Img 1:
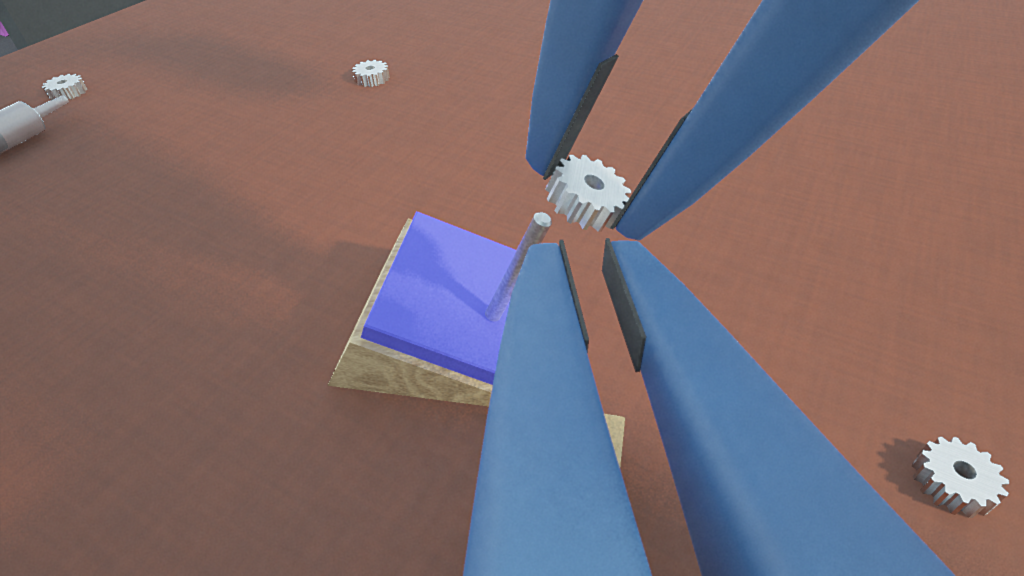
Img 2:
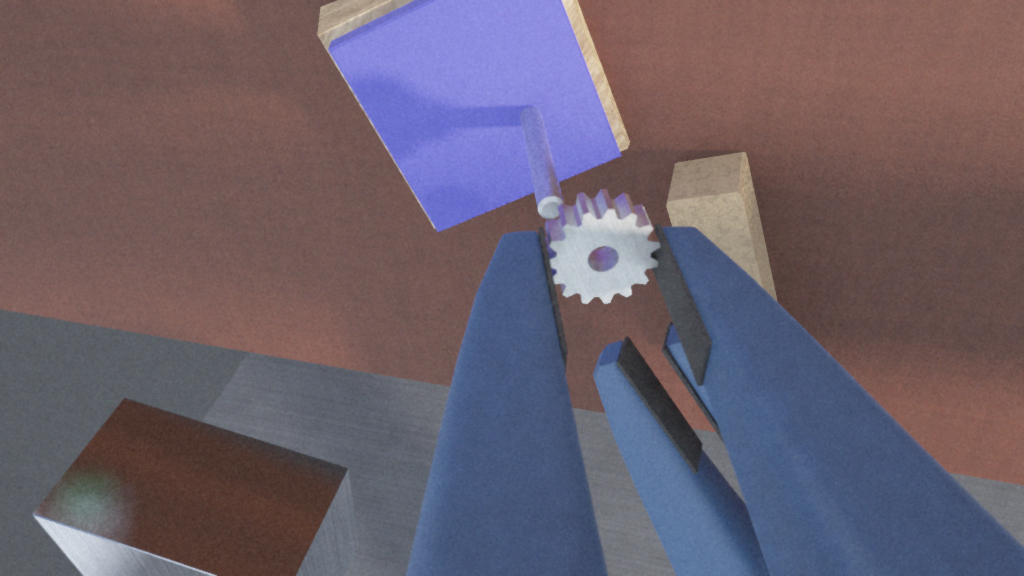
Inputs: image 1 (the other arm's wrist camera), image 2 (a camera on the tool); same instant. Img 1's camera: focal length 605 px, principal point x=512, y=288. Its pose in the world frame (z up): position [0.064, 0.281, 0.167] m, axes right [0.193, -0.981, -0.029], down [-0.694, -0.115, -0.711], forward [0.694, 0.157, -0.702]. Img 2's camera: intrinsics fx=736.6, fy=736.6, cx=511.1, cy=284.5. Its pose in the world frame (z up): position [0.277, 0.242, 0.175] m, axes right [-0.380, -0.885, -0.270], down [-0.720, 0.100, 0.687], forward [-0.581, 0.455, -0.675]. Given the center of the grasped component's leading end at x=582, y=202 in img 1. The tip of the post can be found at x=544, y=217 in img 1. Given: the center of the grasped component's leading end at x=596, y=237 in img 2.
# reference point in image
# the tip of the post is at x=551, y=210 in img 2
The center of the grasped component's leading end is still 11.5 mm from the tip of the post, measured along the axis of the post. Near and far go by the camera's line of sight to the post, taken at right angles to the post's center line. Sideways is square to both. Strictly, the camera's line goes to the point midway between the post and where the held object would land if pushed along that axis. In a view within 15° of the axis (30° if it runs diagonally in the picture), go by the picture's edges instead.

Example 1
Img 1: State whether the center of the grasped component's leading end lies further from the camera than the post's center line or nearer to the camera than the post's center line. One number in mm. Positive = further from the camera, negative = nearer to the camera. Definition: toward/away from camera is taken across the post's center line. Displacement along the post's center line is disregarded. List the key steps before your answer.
Img 1: leading end at x=582, y=202, post at x=544, y=217
Img 2: leading end at x=596, y=237, post at x=551, y=210
Let g be the gap along the axis, d the offset away from img 1's camera, and s the offset to the right in img 1
s ≈ 7.2 mm
In img 1 it looks 8.3 mm out along the axis: 0.79 g + 0.61 d - 0.02 s = 8.3
In img 2 it looks 7.0 mm out along the axis: 0.53 g - 0.85 d = 7.0
Solving: g = 11.5 mm, d = -1.1 mm
=> -1.1
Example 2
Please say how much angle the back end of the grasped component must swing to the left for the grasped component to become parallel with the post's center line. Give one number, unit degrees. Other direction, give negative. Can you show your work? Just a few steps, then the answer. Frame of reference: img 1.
Leading end at x=582, y=202
10 mm back along its center line: x=599, y=174
If it were straight, that would be at x=598, y=173
The difference has a component of 0.2 px to the right
At about 3.93 px/mm, that's 0.2 / 3.93 = 0.1 mm
Its back end leans asin(0.1 / 10) = 1° that way, so its leading end points to the left
=> 1
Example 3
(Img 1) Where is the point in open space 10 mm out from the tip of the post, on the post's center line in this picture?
x=557, y=191
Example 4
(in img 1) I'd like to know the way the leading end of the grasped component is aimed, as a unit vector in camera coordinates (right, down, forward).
[-0.34, 0.62, 0.71]
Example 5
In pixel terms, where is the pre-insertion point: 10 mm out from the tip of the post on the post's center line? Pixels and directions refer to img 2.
x=557, y=236
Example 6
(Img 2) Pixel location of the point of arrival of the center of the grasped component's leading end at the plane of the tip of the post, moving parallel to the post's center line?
x=587, y=206
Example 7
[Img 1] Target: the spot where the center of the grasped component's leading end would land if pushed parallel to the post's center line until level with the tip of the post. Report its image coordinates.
x=565, y=232
